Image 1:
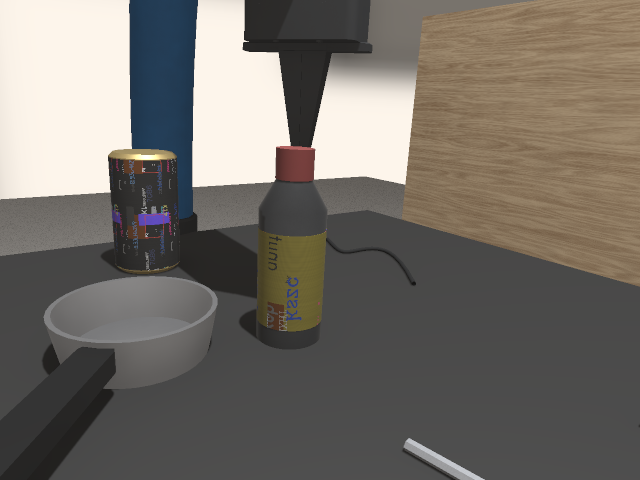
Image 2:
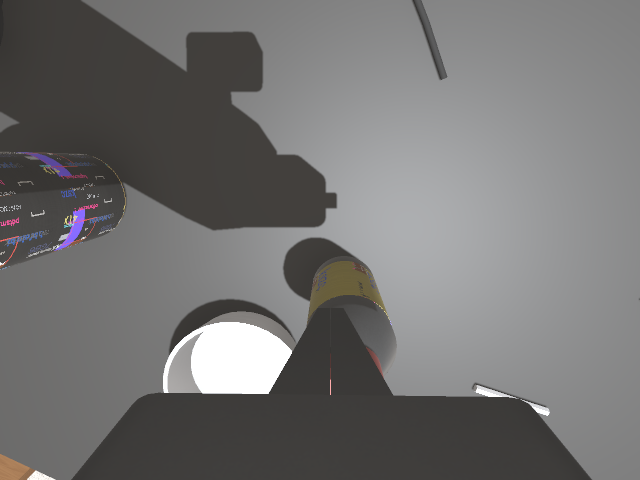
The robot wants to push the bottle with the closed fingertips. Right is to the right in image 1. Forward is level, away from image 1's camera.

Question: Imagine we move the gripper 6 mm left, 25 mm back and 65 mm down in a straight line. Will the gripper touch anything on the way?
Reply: Yes
